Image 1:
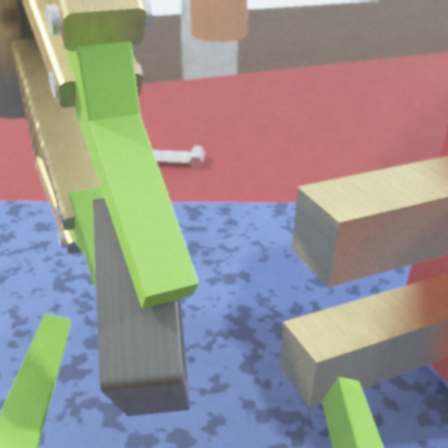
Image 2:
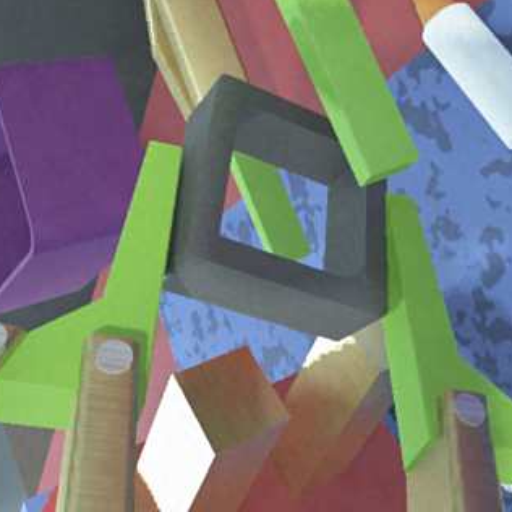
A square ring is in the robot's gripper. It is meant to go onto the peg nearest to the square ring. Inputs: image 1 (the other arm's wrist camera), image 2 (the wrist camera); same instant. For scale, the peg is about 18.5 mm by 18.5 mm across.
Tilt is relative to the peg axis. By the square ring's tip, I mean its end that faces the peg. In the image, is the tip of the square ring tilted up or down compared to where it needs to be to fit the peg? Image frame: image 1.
down

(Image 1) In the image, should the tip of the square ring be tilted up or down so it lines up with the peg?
up

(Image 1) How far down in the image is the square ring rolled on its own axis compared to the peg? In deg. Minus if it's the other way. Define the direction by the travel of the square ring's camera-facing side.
+32

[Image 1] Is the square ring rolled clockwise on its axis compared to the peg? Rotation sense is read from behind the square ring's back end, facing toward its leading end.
Yes

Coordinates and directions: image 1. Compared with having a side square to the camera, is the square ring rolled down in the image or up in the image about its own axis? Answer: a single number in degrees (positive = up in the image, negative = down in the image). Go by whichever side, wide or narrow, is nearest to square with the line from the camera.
+18

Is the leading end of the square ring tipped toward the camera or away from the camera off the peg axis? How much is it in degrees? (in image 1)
17° toward

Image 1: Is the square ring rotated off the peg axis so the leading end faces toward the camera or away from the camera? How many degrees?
17° toward

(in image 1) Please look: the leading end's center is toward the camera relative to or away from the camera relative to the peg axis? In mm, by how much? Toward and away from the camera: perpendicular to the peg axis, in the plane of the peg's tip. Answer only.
8 mm toward
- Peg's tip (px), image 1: (313, 237)
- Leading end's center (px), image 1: (180, 311)
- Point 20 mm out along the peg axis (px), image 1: (240, 254)
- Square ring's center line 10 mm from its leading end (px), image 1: (132, 315)
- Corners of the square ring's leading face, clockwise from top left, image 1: (167, 189), (177, 263), (190, 411), (183, 381)
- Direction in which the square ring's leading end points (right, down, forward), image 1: [0.99, -0.09, 0.07]
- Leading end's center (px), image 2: (262, 223)
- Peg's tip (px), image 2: (231, 395)
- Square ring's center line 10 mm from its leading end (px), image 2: (289, 200)
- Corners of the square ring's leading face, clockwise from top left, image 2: (189, 111), (348, 175), (342, 345), (150, 287)
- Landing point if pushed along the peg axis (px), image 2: (211, 346)
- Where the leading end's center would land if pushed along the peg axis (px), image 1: (339, 268)

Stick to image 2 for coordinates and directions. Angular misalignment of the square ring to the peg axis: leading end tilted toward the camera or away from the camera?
Away
